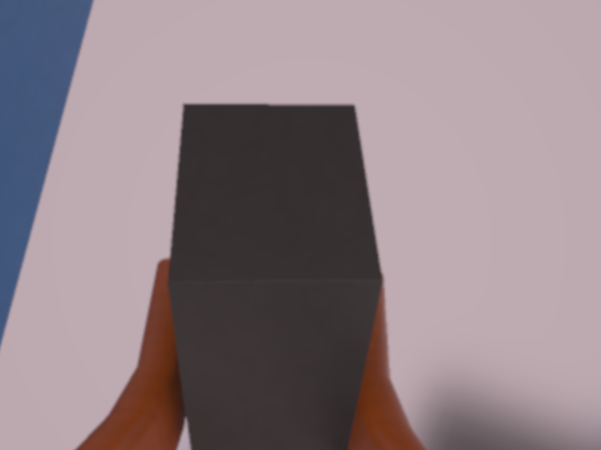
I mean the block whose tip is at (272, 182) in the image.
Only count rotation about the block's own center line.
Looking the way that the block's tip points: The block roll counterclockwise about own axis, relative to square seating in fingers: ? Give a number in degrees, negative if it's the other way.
-4
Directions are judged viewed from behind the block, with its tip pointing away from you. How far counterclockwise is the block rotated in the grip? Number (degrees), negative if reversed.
-4
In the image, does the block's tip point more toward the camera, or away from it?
Toward
